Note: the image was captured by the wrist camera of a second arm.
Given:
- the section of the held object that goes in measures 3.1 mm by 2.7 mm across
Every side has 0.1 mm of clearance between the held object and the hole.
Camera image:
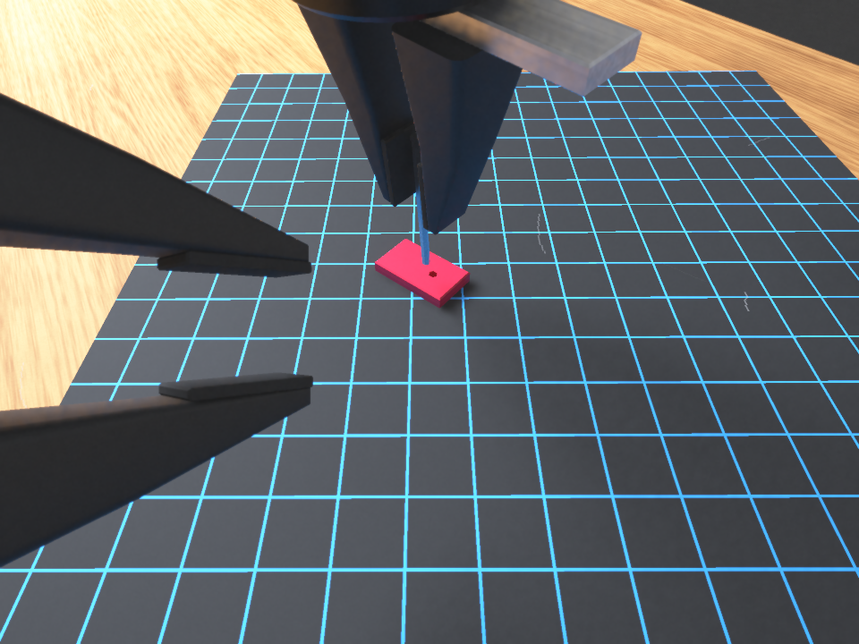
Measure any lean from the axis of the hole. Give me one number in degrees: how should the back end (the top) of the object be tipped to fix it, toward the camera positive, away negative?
+2°
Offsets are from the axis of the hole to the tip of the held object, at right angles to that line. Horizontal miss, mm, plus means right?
-2.7 mm
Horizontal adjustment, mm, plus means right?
2.7 mm
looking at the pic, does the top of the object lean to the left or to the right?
left
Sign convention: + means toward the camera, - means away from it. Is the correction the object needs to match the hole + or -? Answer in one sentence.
The correction is -.
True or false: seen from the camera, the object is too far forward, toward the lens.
True
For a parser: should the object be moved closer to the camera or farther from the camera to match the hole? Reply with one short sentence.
It should be moved farther from the camera.
